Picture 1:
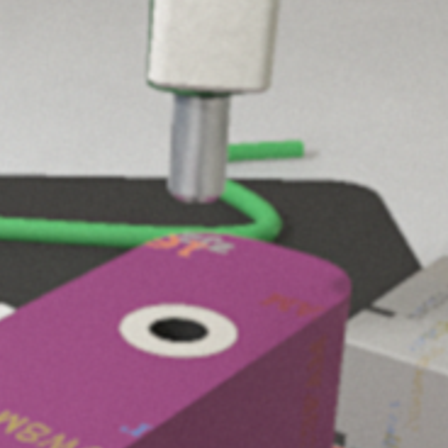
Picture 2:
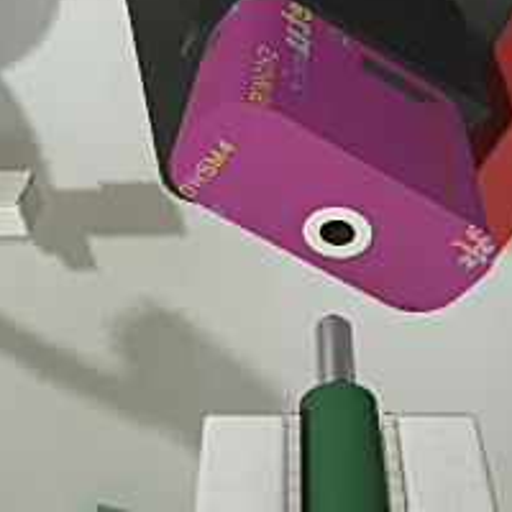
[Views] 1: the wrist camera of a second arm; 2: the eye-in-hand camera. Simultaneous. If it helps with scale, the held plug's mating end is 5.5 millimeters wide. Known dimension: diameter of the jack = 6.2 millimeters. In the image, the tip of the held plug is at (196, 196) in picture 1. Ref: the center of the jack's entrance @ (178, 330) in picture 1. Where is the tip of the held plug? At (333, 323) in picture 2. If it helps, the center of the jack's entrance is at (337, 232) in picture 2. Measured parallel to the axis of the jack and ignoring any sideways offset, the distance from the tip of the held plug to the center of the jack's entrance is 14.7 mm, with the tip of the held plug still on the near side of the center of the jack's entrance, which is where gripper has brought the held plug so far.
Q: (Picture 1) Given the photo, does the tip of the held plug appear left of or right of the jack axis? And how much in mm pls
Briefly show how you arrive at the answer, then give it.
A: Leading end at (196, 196), jack at (178, 330)
Gap along the axis ≈ 14.7 mm
Pushed straight in, it lands at (187, 333)
Its miss has a component of 9.3 px right
Scale that way ≈ 9.99 px/mm
Offset = 9.3 / 9.99 = 0.9 mm
So: 0.9 mm right
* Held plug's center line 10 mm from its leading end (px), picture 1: (201, 94)
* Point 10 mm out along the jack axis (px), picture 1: (183, 238)
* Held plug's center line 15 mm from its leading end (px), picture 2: (340, 441)
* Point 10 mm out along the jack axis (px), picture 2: (337, 289)
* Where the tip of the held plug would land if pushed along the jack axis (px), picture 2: (333, 236)
